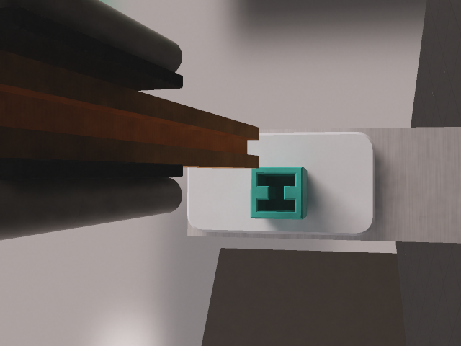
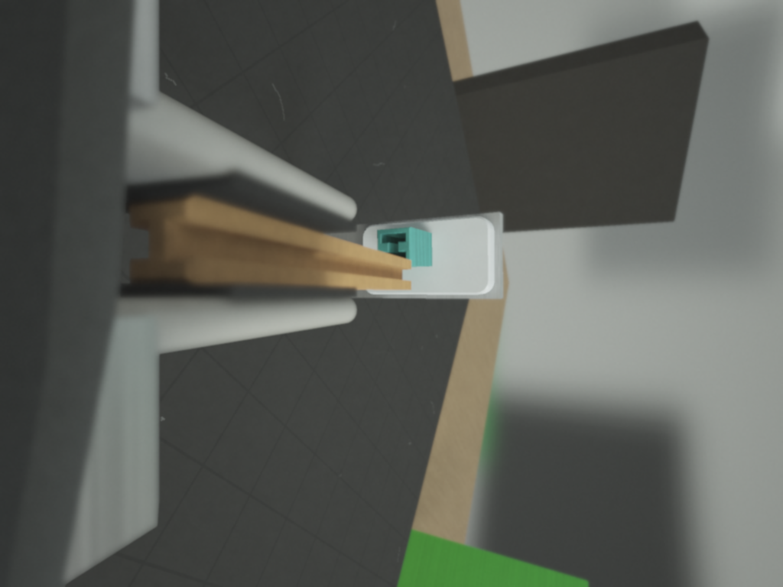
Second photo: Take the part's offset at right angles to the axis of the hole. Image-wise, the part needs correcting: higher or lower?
Higher

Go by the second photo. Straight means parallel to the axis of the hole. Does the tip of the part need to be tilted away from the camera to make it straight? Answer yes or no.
no

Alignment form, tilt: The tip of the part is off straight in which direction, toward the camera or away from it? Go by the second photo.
The tip is off straight by 7° away from the camera.

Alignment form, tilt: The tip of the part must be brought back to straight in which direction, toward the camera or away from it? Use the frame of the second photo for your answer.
The tip must be brought back 7° toward the camera.

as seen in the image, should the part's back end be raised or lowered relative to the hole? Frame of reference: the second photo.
it should be lowered.

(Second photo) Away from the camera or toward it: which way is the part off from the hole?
toward

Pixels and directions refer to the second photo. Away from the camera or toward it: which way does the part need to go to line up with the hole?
away

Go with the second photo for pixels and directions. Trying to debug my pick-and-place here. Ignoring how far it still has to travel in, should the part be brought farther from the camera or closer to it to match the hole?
Farther
